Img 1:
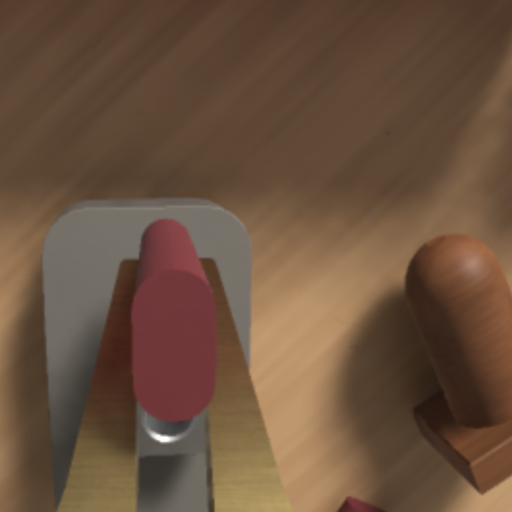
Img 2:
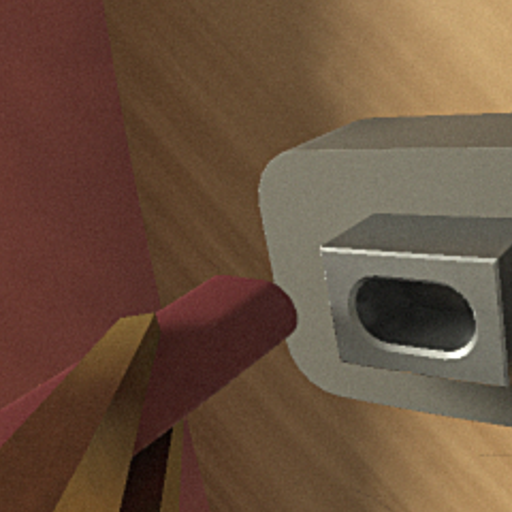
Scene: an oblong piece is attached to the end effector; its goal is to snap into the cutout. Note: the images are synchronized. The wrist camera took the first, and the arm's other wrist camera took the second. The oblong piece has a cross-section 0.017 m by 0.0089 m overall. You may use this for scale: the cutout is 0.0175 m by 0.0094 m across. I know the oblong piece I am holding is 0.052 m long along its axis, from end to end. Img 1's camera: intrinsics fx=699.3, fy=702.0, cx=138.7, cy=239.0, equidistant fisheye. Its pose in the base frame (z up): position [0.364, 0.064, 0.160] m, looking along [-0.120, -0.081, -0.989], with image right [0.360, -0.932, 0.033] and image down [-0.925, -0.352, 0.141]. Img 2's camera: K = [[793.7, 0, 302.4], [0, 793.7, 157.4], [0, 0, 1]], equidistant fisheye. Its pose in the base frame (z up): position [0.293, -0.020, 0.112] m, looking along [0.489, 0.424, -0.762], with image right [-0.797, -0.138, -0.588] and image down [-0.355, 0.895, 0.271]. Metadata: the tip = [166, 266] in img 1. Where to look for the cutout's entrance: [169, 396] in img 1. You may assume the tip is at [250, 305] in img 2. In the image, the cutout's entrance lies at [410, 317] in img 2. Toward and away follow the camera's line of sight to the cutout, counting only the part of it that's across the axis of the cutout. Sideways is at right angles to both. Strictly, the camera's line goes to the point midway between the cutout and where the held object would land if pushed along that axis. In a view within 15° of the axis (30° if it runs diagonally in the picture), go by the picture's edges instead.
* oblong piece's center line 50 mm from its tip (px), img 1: [173, 343]
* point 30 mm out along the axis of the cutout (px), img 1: [184, 467]
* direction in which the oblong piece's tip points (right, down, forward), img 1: [0.02, -0.13, 0.99]
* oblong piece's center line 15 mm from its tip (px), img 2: [178, 356]
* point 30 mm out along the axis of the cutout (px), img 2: [260, 443]
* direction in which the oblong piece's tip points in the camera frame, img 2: [0.59, -0.32, 0.74]
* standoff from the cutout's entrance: 2 mm
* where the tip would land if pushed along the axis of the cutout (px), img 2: [257, 301]
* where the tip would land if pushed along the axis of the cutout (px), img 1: [165, 264]
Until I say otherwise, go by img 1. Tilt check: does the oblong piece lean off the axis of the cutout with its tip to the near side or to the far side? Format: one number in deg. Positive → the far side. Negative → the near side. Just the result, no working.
1
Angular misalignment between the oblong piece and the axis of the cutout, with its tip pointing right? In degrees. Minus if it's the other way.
3
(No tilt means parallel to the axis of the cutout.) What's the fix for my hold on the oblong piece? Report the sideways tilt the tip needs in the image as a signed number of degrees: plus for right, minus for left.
-3°
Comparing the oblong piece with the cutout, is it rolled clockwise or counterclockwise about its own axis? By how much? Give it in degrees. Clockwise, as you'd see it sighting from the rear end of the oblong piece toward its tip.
0°
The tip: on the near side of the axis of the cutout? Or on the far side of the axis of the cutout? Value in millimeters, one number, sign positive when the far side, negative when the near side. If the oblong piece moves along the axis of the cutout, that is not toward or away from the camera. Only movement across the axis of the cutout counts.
-25
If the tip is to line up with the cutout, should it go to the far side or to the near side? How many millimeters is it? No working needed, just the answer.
far side, 25 mm
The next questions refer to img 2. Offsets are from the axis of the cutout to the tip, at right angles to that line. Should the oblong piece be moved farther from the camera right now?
No
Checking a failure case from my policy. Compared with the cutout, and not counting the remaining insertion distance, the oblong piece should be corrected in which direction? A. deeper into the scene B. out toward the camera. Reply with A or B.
B
